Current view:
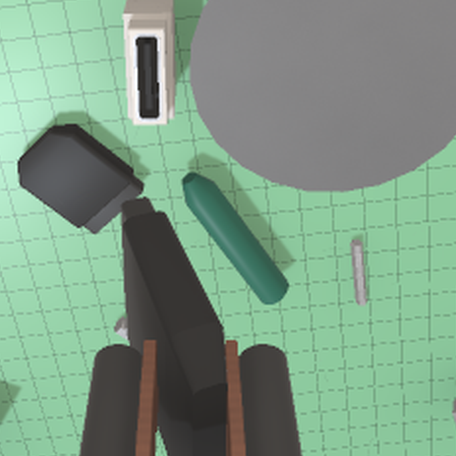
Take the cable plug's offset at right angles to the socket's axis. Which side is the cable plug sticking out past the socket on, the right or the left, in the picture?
right
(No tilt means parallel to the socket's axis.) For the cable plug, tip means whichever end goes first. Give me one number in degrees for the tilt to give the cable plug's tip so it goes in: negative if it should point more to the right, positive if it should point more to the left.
-20°
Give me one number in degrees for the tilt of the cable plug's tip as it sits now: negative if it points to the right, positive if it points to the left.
+20°
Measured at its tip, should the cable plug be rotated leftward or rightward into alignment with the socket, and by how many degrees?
Rightward, 20°
